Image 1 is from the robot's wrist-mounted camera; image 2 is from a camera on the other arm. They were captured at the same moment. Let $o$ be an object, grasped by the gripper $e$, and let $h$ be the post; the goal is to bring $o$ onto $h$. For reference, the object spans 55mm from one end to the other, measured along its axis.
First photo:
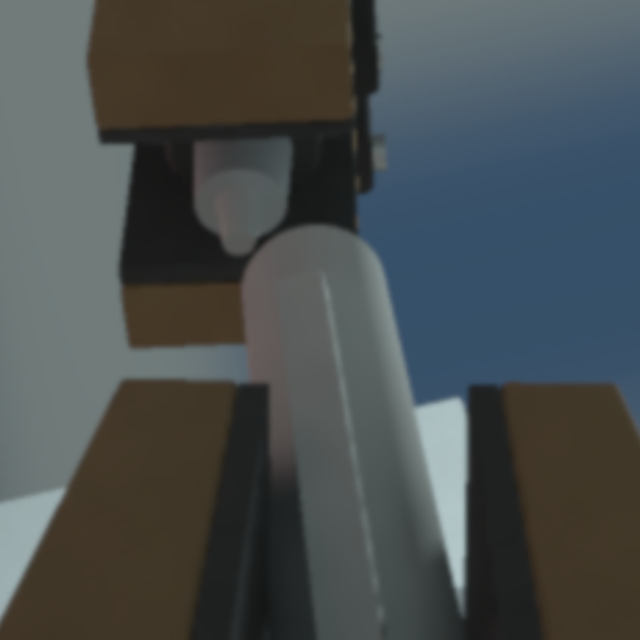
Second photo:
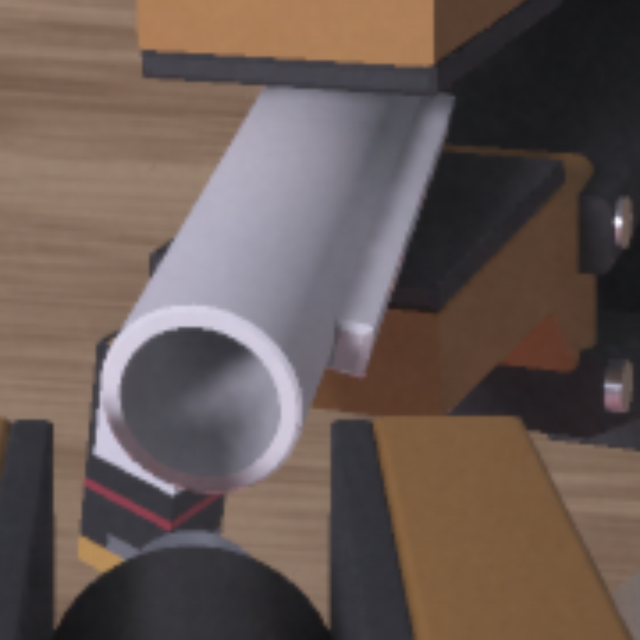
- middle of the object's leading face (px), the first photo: (313, 286)
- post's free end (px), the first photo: (238, 243)
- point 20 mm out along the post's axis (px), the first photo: (230, 416)
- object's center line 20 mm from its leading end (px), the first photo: (334, 424)
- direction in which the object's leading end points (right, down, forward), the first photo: [-0.11, -0.35, 0.93]
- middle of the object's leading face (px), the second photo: (199, 402)
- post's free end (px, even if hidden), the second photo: (192, 557)
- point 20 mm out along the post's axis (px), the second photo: (192, 414)
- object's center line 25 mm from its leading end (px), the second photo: (281, 232)
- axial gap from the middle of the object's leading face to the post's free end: 6.3 mm
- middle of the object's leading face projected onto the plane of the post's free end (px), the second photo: (199, 447)
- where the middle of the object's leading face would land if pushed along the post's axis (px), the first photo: (313, 236)

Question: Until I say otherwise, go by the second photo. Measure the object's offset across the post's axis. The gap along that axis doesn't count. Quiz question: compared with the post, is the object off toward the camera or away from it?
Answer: Toward it

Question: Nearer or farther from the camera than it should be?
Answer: nearer

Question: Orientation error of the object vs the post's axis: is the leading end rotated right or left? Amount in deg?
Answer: 13° left

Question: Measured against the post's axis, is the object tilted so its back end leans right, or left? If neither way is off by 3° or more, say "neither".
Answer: right

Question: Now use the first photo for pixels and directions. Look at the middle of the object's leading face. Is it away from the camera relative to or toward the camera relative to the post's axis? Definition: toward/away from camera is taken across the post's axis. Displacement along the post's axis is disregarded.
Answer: toward

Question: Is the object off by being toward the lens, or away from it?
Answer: Toward the lens, 0.9 mm.
